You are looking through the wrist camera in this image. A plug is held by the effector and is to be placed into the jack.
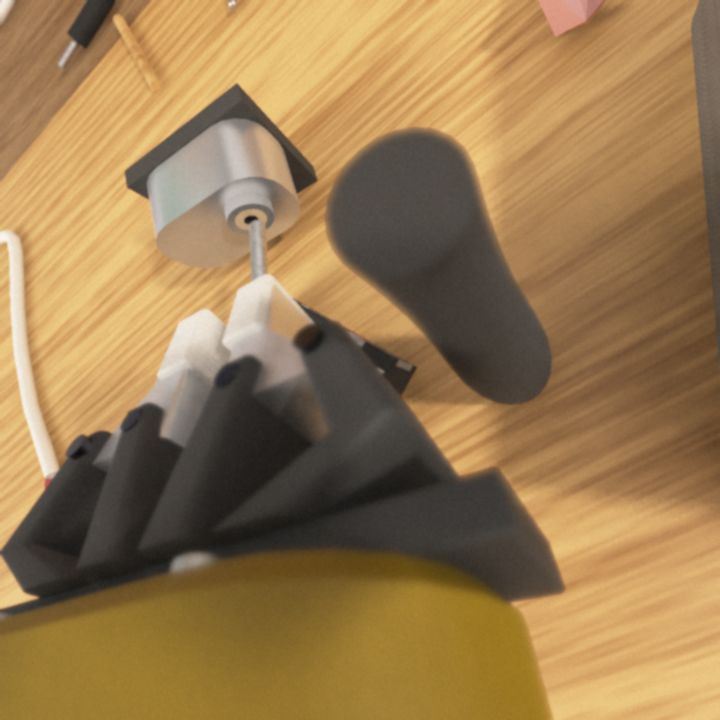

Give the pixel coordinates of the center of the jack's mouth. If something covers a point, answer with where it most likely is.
(251, 220)

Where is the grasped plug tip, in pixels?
(257, 223)

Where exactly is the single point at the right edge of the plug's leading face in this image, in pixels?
(263, 223)

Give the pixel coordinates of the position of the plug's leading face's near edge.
(256, 220)

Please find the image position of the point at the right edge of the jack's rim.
(258, 218)

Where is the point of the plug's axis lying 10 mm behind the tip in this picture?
(259, 258)

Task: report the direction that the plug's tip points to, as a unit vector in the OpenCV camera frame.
[-0.11, -0.95, 0.29]

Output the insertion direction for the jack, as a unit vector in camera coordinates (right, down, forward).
[-0.28, -0.91, 0.30]

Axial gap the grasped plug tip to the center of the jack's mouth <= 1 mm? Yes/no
No

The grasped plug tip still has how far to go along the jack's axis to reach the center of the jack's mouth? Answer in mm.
16.4 mm

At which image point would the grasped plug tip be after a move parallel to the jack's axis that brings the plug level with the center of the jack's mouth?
(244, 173)

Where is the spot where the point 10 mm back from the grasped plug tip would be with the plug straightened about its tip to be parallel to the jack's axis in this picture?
(265, 256)

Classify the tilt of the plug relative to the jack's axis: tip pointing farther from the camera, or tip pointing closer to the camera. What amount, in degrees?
Closer, 2°

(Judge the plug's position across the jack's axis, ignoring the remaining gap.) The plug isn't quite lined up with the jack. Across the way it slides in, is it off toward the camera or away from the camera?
toward

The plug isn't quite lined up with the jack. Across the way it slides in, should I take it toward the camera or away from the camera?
away

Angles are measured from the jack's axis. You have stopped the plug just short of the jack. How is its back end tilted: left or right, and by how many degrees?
Left, 10°

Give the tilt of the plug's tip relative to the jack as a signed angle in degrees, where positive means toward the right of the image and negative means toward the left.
+10°

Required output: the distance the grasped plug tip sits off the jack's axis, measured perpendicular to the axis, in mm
19.3 mm
